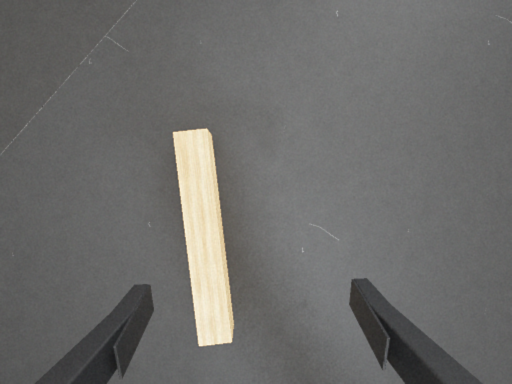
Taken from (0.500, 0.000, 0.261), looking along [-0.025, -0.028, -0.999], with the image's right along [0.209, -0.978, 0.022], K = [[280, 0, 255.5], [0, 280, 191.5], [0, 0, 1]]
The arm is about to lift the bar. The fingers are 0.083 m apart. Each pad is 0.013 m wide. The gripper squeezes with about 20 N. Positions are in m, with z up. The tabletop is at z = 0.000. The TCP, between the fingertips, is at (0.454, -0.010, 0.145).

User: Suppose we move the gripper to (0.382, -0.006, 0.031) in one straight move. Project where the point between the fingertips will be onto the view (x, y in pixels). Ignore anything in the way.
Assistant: (227, 323)

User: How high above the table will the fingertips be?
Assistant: 0.031 m

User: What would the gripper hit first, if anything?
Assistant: Nothing
